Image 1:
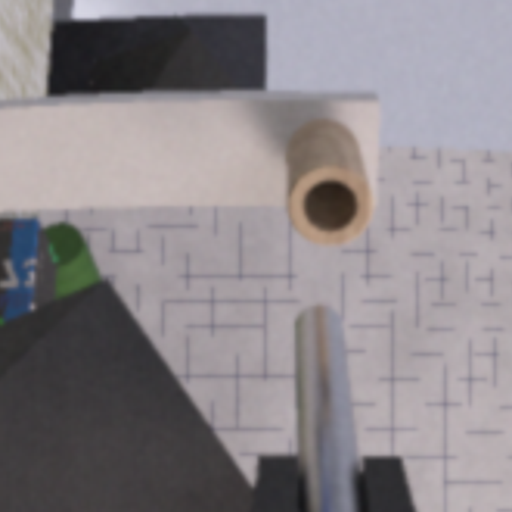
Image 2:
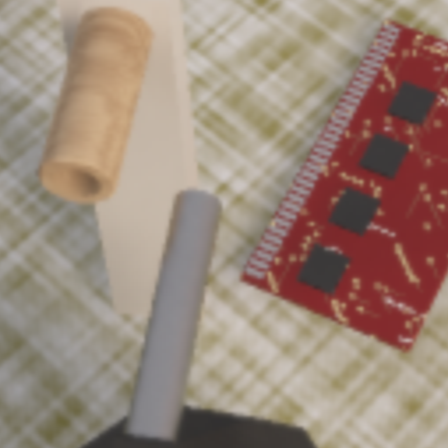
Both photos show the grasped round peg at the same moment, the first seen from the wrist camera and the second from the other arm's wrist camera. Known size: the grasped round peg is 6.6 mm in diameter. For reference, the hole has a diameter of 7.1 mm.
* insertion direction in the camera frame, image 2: [0.16, -0.76, 0.63]
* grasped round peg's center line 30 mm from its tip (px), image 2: (156, 406)
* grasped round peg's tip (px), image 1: (318, 327)
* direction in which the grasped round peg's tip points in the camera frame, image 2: [0.16, -0.76, 0.63]
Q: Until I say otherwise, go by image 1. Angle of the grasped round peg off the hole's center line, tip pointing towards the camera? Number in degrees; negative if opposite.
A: 0
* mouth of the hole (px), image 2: (76, 182)
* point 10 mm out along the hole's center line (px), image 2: (60, 245)
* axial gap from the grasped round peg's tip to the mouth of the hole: 0.2 mm
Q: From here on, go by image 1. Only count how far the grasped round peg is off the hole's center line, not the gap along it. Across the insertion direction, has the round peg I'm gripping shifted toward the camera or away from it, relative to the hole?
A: It has shifted away from the camera.
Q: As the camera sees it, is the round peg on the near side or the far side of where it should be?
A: the far side
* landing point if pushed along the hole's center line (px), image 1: (318, 327)
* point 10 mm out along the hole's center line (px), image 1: (333, 230)
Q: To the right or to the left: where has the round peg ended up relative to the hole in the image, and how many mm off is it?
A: To the left, 3.1 mm
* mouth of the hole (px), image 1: (330, 205)
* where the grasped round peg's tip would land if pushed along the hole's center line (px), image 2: (198, 201)
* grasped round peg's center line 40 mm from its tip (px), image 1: (329, 490)
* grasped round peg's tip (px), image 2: (198, 202)
